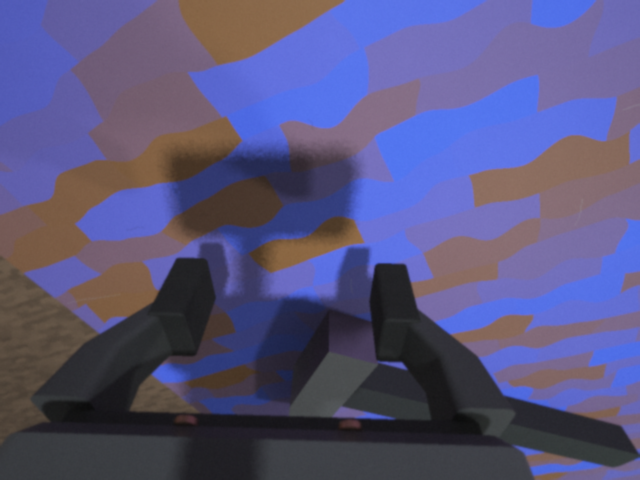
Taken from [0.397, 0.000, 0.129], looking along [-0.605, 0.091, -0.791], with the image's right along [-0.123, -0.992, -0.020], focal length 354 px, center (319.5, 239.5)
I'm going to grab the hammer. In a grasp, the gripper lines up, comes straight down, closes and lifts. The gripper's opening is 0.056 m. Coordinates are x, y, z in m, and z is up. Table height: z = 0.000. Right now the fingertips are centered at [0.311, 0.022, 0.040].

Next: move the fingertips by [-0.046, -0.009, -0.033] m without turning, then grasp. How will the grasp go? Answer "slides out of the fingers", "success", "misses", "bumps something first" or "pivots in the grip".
misses

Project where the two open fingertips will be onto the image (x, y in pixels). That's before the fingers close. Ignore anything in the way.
[274, 297] and [386, 300]

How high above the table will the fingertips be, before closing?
0.007 m

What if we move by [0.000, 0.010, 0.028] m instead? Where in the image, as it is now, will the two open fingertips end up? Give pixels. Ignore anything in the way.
[153, 349] and [345, 354]

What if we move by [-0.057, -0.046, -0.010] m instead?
[352, 347] and [474, 350]

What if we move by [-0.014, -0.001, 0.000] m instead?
[226, 305] and [376, 309]
